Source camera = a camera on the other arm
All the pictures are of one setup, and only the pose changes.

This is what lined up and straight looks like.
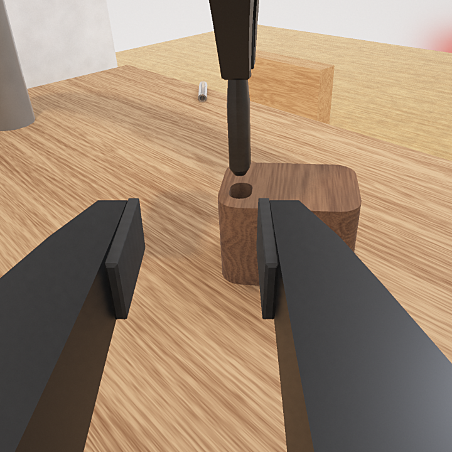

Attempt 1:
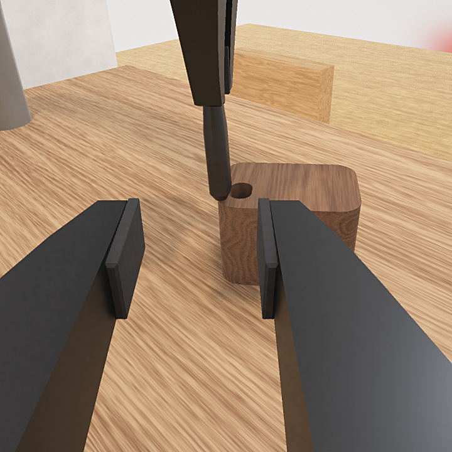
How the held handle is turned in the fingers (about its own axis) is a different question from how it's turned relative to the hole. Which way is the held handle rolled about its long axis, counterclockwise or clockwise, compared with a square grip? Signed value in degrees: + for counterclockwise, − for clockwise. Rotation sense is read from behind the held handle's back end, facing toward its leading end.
+0.1

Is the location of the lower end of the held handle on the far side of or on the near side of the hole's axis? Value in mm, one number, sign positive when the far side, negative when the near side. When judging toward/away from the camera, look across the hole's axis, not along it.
-8

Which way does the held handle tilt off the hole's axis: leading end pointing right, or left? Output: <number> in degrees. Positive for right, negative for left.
+1.8

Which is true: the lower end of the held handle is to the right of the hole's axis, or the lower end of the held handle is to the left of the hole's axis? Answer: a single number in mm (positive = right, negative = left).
-10
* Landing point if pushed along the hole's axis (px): (221, 199)
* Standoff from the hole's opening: 2 mm

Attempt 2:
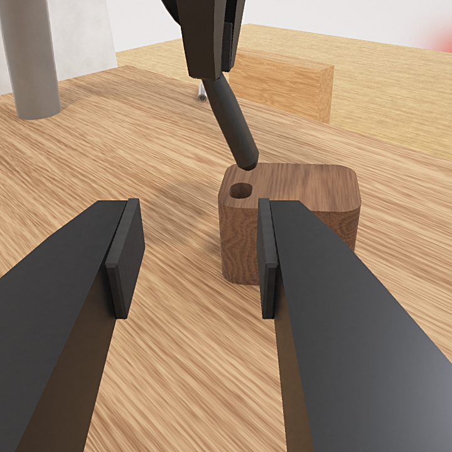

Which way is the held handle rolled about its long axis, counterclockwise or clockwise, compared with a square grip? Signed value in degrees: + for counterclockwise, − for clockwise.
-2.3

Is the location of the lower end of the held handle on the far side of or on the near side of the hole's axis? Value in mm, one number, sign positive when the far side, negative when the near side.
+1

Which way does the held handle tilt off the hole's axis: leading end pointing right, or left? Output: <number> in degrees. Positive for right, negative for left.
+20.9

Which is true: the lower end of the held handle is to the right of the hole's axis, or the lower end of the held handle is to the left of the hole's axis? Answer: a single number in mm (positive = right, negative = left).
+6
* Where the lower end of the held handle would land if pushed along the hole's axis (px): (251, 189)
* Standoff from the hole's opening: 14 mm

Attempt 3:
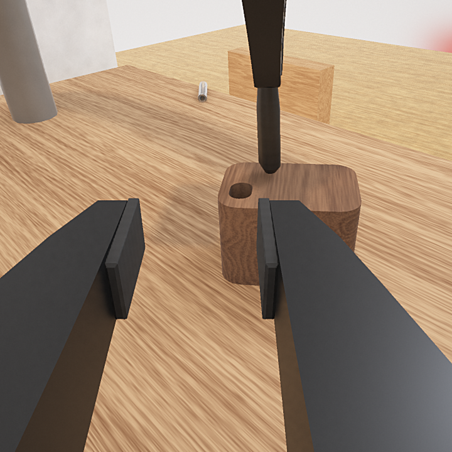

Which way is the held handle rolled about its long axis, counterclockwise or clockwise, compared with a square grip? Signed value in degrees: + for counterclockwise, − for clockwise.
+22.0

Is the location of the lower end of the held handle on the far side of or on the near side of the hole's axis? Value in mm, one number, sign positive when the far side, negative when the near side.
+18

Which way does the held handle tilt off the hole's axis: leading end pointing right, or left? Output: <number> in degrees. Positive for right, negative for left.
+1.8

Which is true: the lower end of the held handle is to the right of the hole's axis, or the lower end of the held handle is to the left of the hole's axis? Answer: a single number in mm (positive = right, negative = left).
+15
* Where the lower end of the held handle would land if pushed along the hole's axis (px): (269, 174)
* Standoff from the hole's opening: 3 mm

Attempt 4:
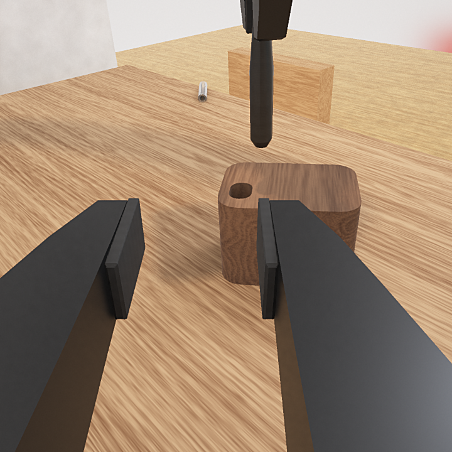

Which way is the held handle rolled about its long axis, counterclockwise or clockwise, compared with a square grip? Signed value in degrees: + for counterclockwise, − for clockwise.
-19.2

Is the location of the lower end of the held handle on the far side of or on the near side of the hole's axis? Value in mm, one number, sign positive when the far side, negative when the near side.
-2

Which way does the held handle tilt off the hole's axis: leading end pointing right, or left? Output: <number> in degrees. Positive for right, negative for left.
0.0

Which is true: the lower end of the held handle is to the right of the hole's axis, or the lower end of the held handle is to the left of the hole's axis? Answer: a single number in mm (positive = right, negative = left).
+11
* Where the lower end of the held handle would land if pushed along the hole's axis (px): (261, 192)
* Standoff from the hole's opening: 27 mm

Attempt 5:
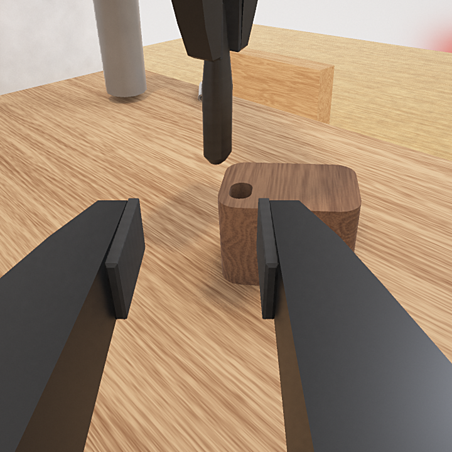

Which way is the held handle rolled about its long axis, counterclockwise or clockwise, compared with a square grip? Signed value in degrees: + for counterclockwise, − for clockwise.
-0.8

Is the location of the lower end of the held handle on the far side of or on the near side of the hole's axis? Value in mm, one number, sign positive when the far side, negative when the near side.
-9

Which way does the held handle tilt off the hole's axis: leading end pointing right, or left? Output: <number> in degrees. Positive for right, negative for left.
-2.7

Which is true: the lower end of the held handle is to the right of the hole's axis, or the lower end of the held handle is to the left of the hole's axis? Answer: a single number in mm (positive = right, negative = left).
-11
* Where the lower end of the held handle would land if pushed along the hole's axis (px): (220, 200)
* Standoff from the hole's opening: 22 mm

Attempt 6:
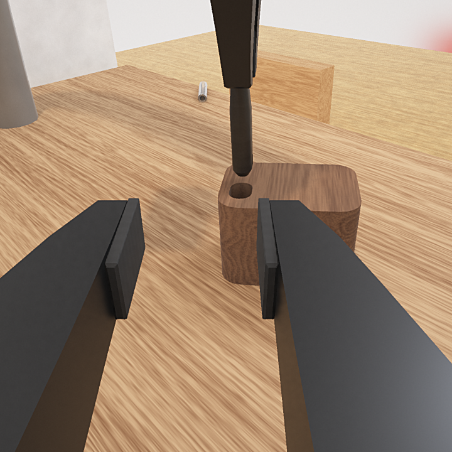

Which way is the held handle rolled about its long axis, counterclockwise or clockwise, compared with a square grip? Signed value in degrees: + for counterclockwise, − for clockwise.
0.0

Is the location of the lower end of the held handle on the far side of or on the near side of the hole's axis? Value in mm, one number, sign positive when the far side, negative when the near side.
+11

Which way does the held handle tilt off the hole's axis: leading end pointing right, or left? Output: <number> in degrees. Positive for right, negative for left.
+0.8

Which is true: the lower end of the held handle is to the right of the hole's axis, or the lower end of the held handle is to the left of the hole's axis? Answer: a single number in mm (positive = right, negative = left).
+1
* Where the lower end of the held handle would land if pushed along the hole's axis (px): (243, 180)
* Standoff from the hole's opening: 5 mm

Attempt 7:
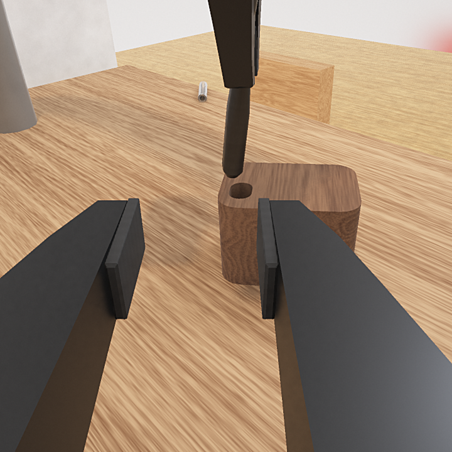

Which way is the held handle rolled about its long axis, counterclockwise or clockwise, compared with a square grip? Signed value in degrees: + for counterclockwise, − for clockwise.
+13.0

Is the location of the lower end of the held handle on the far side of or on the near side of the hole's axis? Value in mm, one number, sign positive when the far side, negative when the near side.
+1

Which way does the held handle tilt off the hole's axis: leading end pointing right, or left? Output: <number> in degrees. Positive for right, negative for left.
-6.6

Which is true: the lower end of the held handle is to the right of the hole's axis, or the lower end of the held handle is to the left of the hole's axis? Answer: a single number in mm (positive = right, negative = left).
-4
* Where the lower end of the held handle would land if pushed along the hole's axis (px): (232, 190)
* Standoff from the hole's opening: 10 mm
